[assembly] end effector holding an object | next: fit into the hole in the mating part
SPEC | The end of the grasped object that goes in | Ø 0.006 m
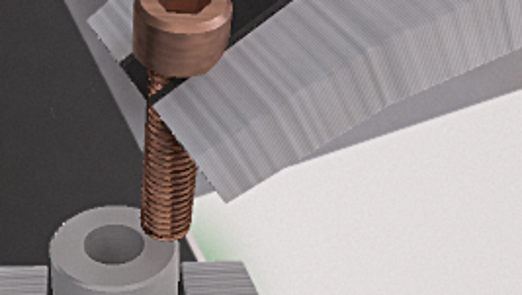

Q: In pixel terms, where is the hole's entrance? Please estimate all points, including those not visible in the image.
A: (113, 244)
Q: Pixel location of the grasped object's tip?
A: (165, 223)
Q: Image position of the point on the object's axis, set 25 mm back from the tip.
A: (179, 47)
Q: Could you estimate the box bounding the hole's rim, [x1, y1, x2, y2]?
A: [83, 224, 144, 264]
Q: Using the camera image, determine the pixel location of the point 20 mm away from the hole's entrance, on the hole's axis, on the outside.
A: (108, 99)
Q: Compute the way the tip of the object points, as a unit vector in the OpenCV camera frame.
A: [-0.02, 0.75, 0.66]
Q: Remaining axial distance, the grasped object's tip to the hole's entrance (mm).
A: 3.2 mm
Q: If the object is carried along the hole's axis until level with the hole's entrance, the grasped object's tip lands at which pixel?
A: (165, 244)
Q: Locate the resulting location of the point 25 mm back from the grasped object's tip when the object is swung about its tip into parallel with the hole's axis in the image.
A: (166, 30)
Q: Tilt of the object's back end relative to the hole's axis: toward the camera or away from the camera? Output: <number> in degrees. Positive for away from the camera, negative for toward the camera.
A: -8
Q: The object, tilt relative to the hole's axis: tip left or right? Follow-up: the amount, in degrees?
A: left, 3°
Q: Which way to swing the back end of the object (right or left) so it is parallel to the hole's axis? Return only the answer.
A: left
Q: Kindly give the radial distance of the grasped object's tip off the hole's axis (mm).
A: 6.0 mm
